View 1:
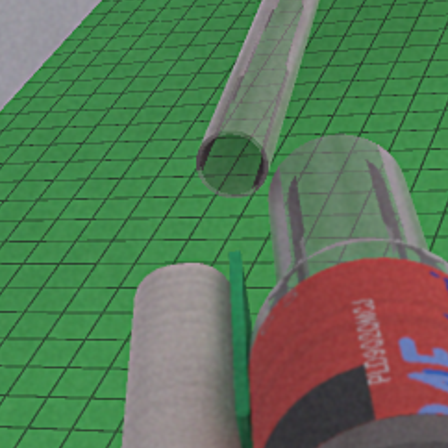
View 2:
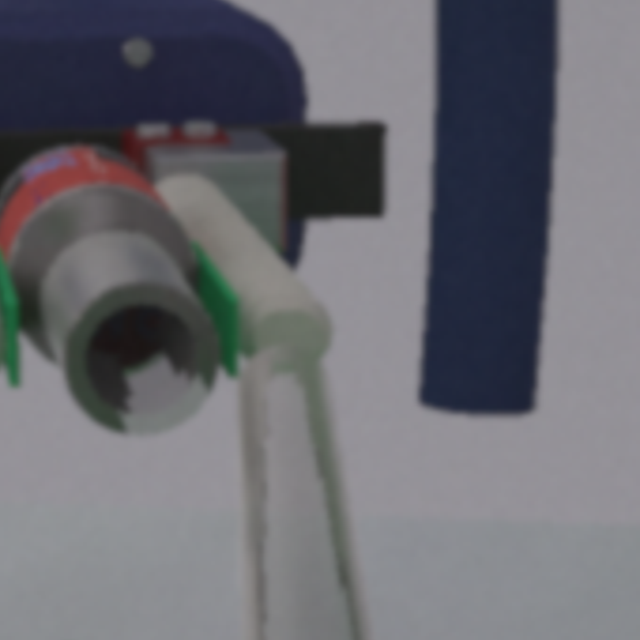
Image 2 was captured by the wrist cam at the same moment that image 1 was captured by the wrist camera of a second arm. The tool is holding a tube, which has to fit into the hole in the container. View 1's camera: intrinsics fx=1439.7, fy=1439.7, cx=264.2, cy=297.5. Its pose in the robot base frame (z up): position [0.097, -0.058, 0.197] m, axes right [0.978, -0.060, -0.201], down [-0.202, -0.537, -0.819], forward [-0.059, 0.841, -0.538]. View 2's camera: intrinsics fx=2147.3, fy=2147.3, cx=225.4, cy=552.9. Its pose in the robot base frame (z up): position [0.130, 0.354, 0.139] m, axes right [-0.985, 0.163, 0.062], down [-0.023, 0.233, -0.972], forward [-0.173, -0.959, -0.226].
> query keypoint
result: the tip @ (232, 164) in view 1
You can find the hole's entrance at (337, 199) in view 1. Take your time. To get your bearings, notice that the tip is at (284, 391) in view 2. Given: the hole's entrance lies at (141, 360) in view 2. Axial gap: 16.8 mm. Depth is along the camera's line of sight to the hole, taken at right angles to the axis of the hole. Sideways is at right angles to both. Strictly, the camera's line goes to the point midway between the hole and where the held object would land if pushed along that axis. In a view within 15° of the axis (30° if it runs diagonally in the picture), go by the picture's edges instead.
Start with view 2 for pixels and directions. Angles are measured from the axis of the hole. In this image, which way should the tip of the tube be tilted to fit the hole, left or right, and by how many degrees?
Left, 8.2 degrees
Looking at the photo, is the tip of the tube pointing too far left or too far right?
It's pointing too far right.
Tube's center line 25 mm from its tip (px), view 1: (253, 104)
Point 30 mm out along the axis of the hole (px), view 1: (320, 120)
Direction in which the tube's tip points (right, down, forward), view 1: [-0.12, 0.46, -0.88]
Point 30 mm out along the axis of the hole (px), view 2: (176, 430)
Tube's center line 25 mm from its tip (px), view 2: (291, 460)
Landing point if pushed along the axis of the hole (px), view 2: (258, 354)
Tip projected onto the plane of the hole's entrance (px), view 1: (234, 212)
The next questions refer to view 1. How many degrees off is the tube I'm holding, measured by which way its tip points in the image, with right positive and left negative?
-9.0°
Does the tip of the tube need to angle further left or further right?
Further right
